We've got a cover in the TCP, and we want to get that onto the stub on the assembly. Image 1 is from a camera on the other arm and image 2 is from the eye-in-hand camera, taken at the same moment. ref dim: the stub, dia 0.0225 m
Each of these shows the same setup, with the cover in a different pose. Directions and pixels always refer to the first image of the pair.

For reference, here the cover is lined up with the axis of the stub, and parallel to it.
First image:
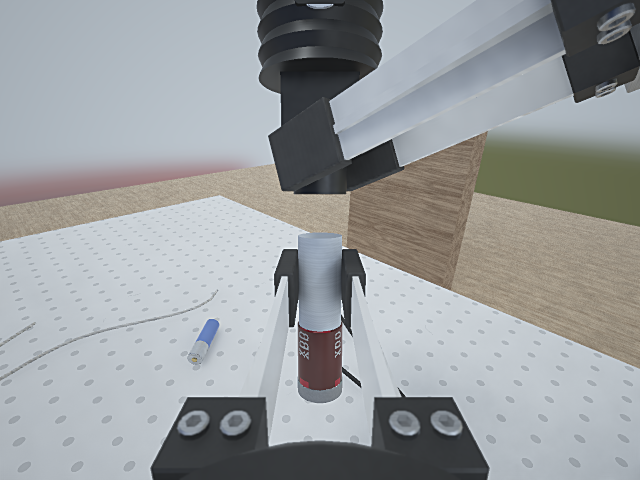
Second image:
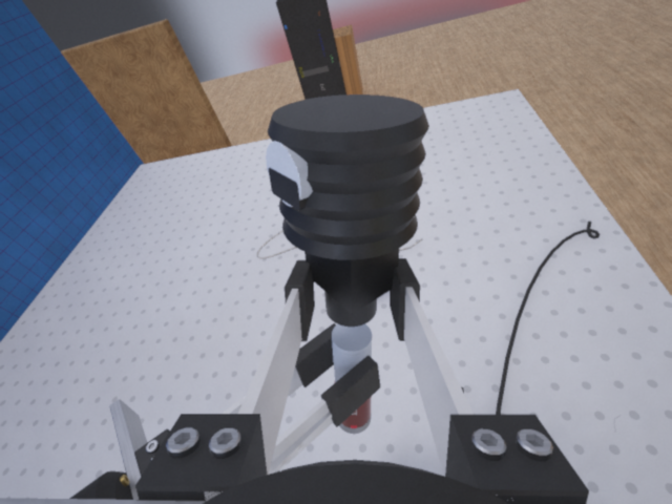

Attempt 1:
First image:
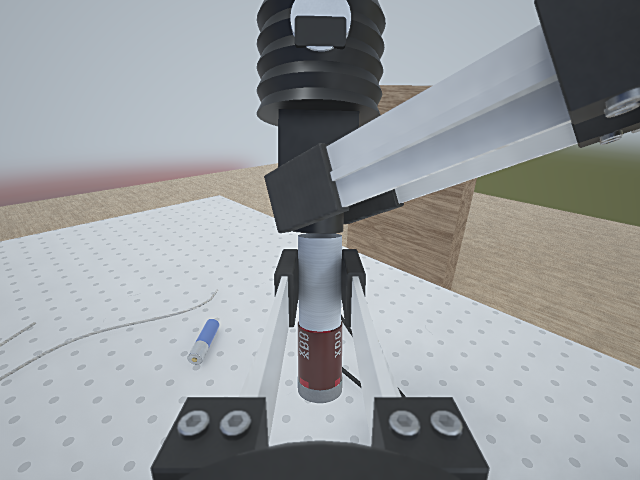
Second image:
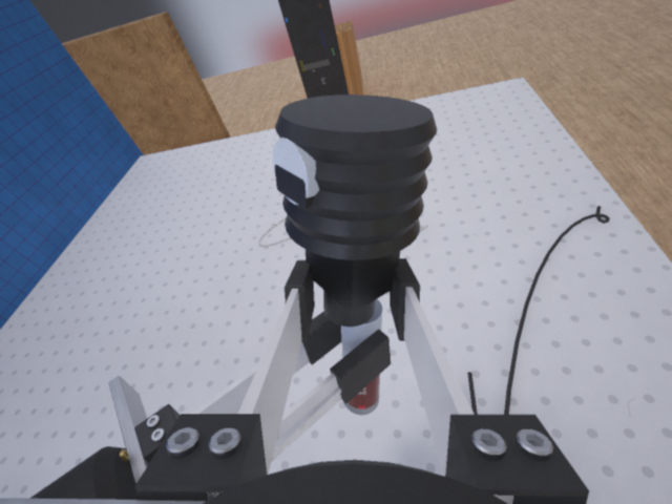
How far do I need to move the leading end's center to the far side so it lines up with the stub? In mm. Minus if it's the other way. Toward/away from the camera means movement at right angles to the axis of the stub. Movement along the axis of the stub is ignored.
7

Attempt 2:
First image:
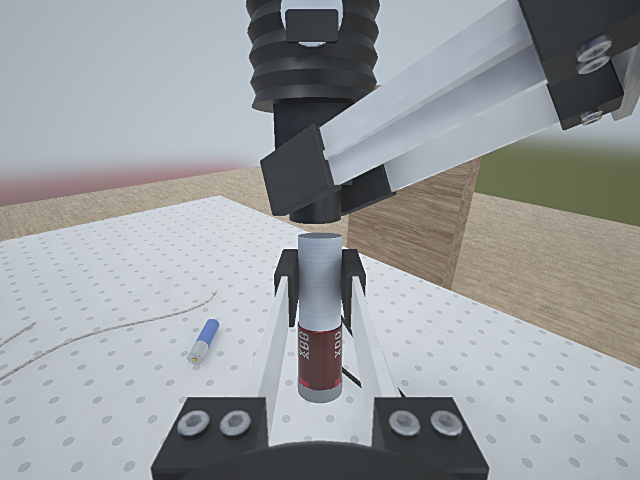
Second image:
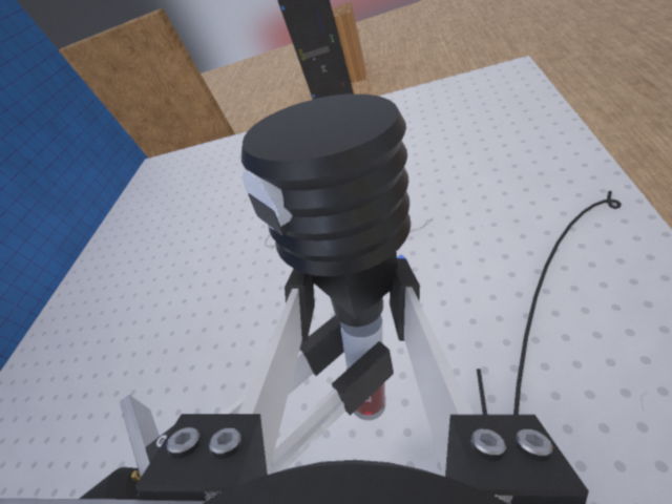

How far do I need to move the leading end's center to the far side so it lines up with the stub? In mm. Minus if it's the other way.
-1

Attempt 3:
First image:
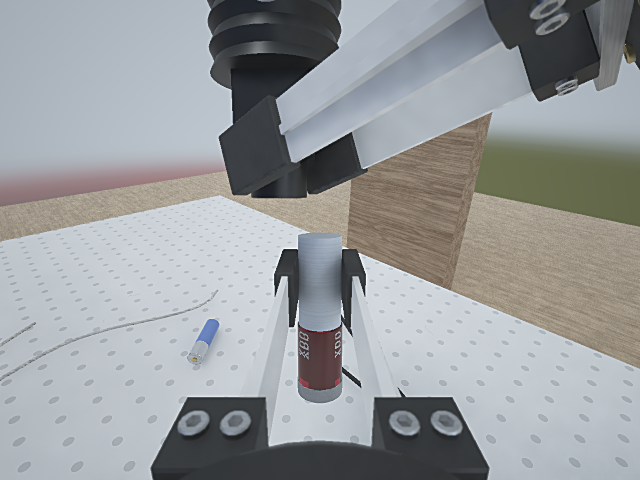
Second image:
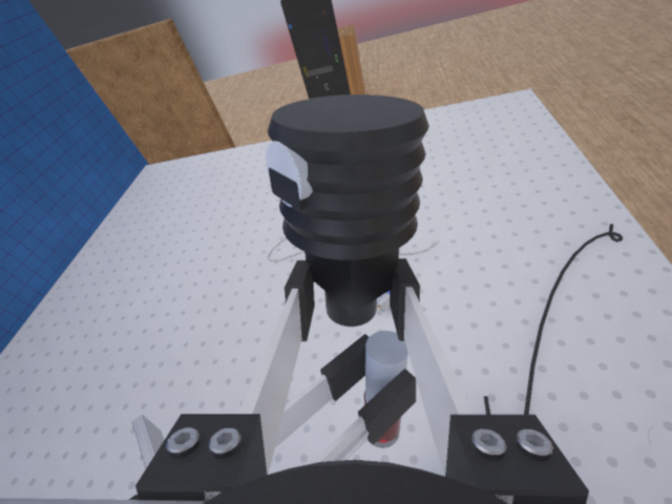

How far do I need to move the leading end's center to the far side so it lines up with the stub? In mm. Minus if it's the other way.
7

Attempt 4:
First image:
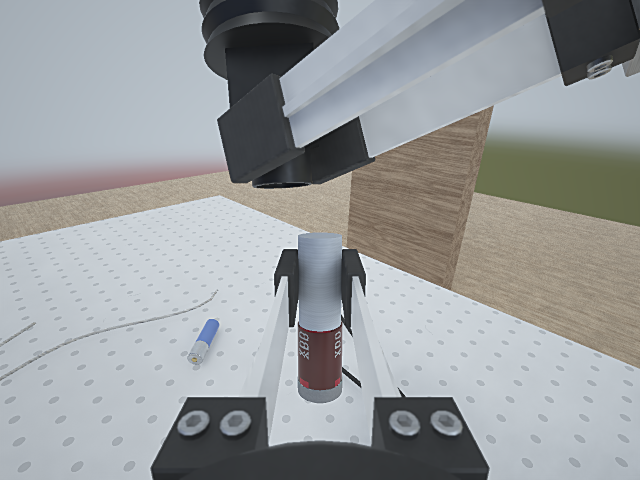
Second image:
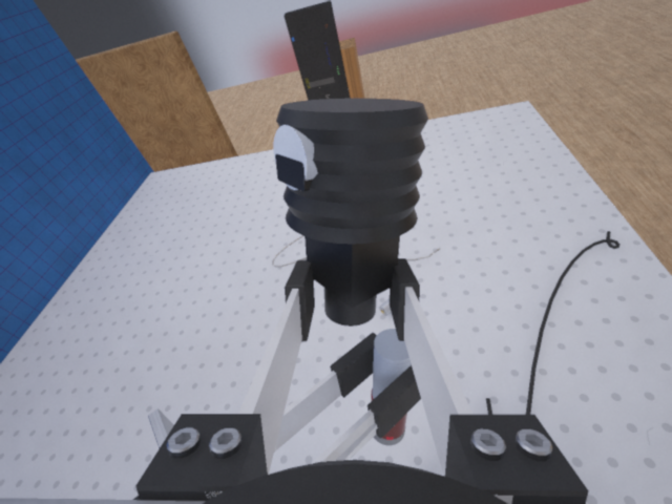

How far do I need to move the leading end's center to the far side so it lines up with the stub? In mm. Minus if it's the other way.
17

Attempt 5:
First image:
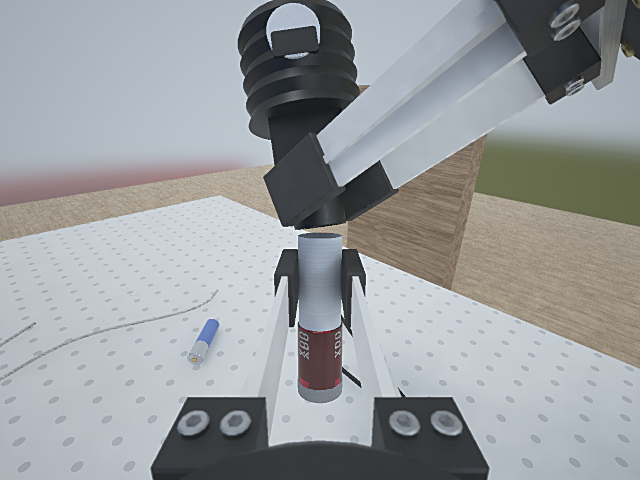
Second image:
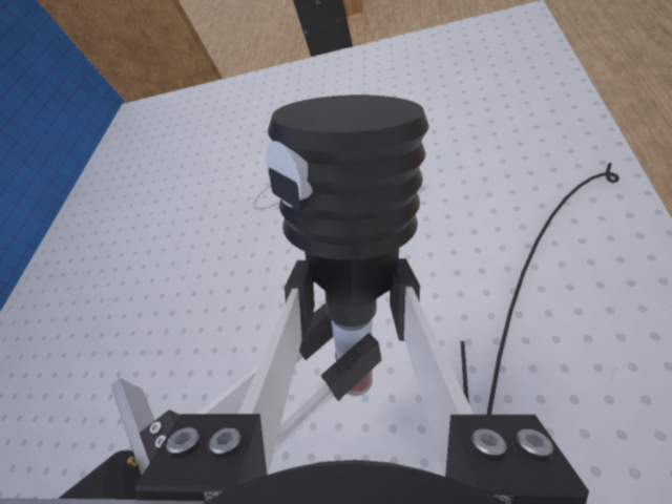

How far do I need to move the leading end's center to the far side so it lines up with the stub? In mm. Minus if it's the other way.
0
